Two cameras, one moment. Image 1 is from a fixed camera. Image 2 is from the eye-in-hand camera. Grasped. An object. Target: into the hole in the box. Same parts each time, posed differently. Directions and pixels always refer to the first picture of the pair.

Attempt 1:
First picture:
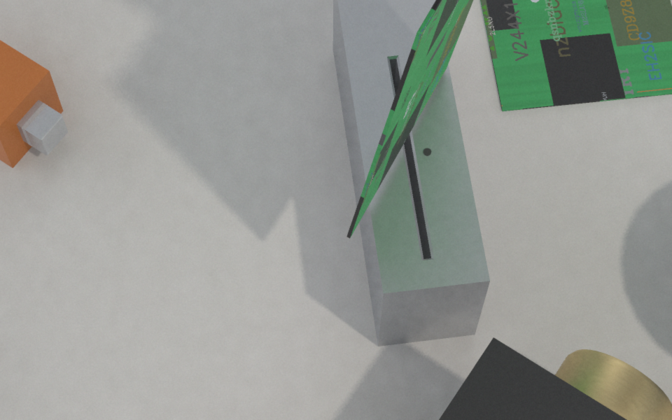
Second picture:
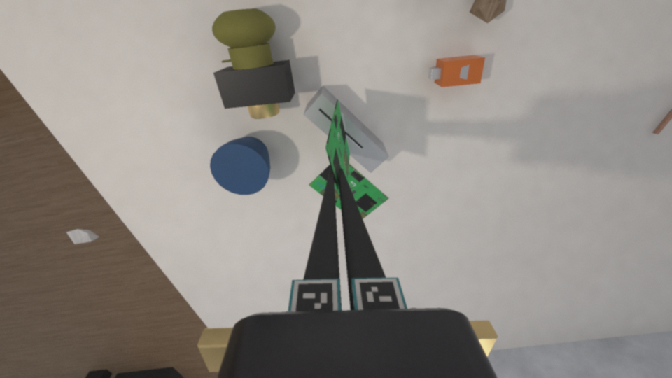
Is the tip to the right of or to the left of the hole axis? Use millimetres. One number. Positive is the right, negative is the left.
-2.9

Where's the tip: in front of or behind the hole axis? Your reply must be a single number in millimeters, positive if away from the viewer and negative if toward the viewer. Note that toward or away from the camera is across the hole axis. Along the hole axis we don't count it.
-0.8

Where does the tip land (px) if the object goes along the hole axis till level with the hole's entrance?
[397, 156]

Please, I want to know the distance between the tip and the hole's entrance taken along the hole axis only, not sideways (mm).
3.1

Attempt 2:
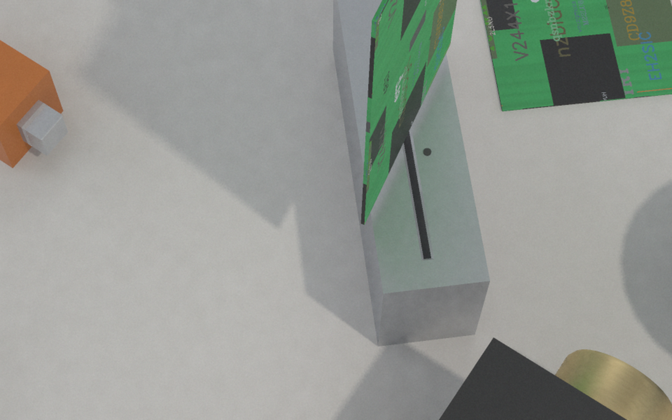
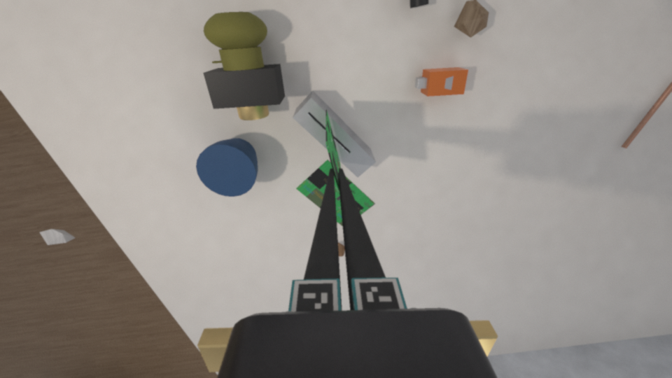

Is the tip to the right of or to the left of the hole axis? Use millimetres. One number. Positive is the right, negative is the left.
-1.3

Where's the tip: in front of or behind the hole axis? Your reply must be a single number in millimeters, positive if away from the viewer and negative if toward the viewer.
3.9

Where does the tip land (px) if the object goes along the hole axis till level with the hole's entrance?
[406, 139]

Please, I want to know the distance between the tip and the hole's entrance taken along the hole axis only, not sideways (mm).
4.2
